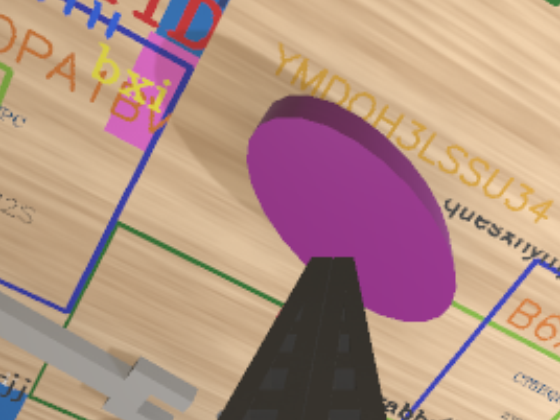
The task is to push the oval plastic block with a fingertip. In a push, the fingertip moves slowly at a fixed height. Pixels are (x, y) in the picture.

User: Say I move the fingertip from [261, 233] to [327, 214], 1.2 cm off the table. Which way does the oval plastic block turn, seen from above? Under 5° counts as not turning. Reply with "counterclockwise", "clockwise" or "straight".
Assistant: straight
